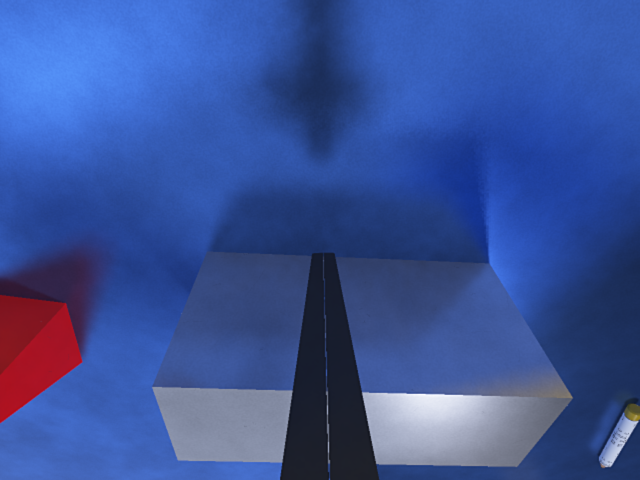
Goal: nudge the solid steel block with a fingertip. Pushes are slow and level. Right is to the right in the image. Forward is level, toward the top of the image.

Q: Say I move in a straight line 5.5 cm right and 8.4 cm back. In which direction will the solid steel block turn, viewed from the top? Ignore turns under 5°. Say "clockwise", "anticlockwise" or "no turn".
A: clockwise

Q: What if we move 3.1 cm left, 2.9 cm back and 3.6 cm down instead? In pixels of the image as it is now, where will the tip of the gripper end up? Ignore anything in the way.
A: [259, 262]

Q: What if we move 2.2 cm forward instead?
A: [323, 209]

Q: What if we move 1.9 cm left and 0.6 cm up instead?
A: [268, 271]

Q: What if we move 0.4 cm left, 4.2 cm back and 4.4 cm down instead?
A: [313, 270]

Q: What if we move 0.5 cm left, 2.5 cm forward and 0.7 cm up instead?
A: [307, 214]

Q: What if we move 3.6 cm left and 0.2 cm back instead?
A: [225, 266]

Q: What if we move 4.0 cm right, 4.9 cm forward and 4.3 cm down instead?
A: [424, 92]

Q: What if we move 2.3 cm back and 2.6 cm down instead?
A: [322, 264]
